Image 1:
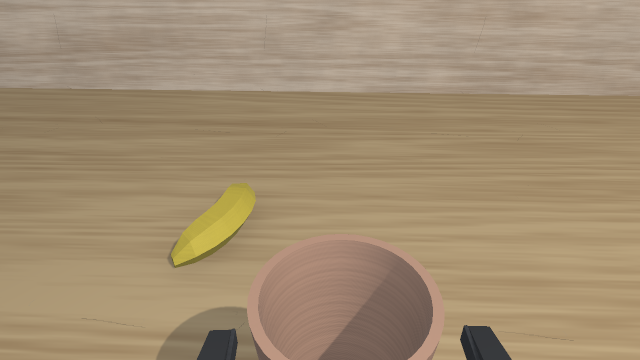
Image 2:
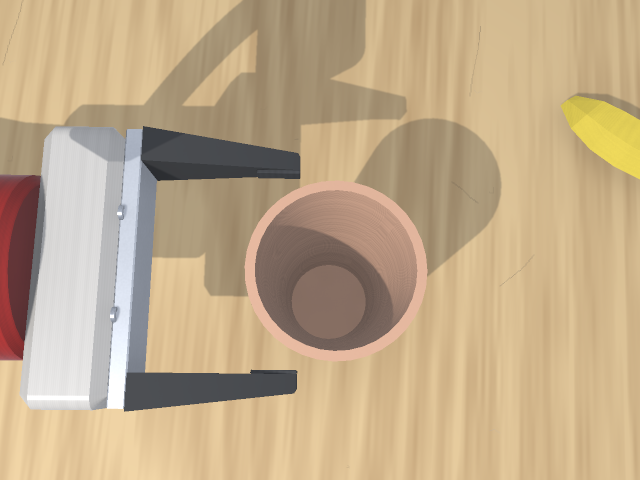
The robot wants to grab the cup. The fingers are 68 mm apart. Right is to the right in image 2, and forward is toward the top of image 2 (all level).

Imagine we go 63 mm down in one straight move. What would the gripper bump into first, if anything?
Nothing
